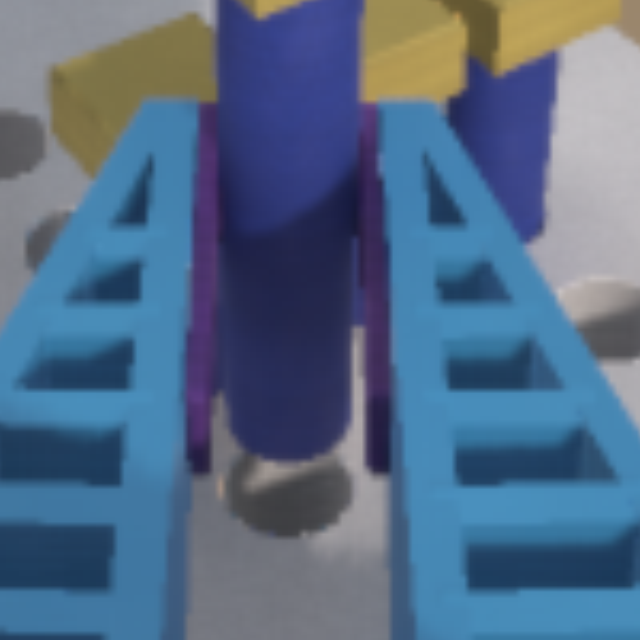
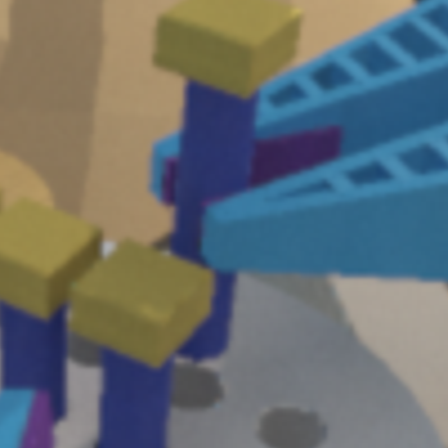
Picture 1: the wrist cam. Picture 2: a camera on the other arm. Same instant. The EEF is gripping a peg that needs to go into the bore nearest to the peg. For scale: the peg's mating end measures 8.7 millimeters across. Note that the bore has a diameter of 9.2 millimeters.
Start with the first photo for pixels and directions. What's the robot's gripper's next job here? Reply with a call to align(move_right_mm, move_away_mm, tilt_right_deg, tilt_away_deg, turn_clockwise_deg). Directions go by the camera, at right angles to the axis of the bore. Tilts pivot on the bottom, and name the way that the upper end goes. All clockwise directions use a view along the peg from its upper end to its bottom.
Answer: align(0.0, 0.2, 0, 0, 0)
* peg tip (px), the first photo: (288, 416)
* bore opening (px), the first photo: (288, 485)
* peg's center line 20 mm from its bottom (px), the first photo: (288, 205)
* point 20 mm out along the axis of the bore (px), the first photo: (289, 291)
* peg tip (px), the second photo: (196, 340)
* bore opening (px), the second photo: (190, 385)
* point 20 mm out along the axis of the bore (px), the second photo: (201, 266)
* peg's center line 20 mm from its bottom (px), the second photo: (208, 214)
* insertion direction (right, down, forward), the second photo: [-0.15, 0.79, 0.59]
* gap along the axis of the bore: 0.8 cm
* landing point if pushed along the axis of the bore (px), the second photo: (191, 385)
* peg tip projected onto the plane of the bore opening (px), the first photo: (288, 487)
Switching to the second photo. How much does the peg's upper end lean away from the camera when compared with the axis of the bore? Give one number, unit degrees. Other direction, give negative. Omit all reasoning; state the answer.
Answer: 0
